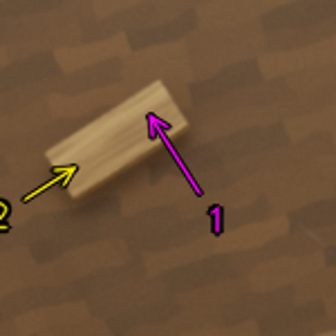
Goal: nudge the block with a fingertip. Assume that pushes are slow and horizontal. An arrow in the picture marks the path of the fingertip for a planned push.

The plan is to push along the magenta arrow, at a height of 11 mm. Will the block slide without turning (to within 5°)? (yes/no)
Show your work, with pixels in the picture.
The push goes from (199, 193) to (150, 116).
In the picture, it goes mostly up.
The center of mass is at (118, 140).
The push's line passes right of the center of mass.
Pushing up, right of the center of mass, turns it counterclockwise.
Answer: no
